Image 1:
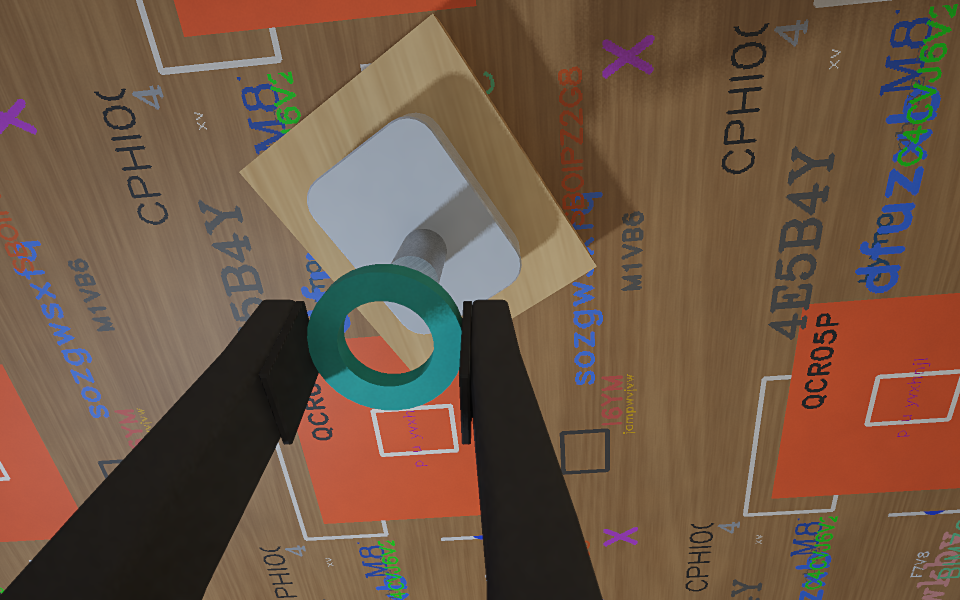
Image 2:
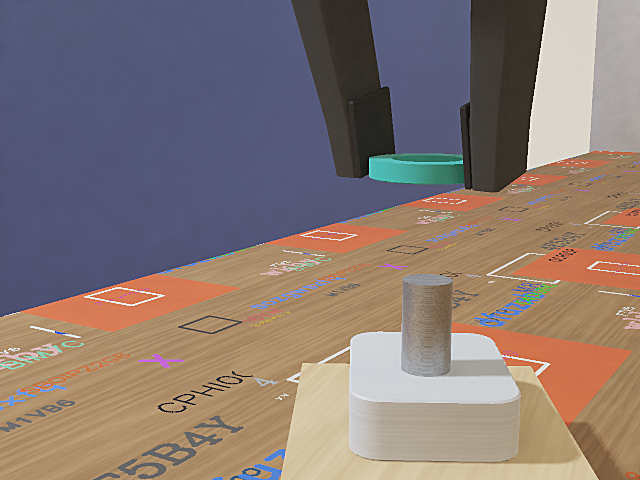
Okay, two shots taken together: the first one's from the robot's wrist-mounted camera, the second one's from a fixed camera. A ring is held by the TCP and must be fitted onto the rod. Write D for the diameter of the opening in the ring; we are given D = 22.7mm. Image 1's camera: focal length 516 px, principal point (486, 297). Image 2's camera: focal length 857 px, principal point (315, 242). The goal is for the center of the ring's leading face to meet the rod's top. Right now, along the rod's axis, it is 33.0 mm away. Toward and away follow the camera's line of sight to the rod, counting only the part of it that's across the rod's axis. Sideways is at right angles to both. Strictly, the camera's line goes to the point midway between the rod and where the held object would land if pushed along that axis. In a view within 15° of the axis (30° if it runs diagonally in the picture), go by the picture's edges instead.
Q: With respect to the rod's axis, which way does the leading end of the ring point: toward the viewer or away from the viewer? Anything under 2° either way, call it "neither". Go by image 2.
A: neither
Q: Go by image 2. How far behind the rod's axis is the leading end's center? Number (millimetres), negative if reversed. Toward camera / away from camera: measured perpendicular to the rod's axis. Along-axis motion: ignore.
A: -1
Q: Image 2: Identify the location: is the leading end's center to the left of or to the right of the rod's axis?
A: Left
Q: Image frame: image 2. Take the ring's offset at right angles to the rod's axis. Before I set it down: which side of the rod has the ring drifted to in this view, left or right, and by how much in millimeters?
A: Left, 1 millimeter
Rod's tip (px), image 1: (411, 281)
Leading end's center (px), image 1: (390, 333)
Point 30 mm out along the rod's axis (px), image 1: (393, 325)
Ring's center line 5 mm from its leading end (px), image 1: (386, 343)
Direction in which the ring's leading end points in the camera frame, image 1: [0.02, -0.39, 0.92]
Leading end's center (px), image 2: (427, 177)
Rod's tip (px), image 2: (427, 279)
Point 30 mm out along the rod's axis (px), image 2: (429, 186)
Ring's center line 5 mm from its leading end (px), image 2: (427, 161)
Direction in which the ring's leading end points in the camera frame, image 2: [0.00, 0.98, 0.19]
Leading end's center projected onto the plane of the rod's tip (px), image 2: (425, 279)
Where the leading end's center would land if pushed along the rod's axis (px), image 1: (410, 284)
